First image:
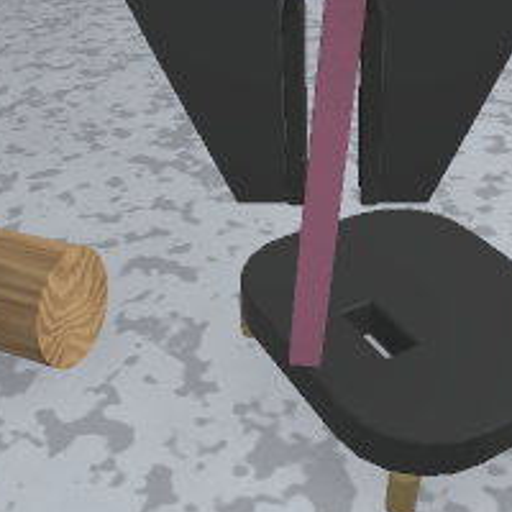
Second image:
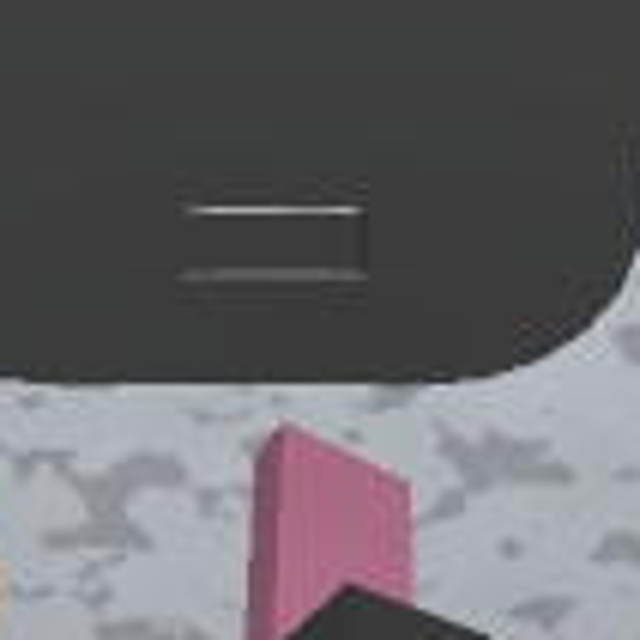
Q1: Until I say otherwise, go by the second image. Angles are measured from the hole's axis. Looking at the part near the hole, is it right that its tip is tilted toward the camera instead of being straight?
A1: No

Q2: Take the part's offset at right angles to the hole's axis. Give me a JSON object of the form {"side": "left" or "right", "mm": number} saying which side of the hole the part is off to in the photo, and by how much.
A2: {"side": "right", "mm": 5.2}

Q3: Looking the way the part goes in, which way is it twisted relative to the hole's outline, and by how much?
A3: Clockwise, 31.6°

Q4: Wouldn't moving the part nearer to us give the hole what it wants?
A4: Yes
